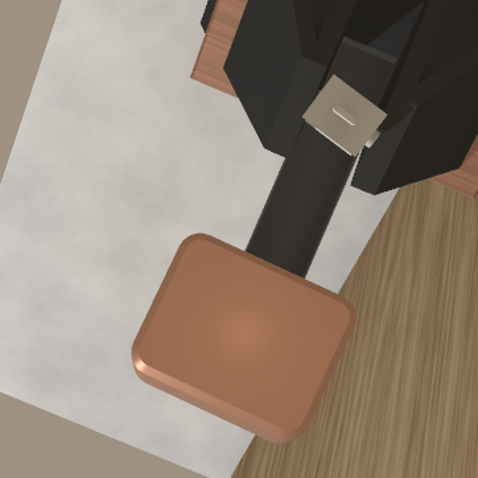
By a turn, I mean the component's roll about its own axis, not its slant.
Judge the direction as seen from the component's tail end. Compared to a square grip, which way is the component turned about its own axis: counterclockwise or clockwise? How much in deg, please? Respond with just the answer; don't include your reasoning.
Counterclockwise, 14°
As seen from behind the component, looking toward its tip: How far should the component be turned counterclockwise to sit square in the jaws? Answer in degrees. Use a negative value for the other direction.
-14
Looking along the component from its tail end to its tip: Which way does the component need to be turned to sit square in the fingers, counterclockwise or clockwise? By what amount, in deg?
Clockwise, 14°
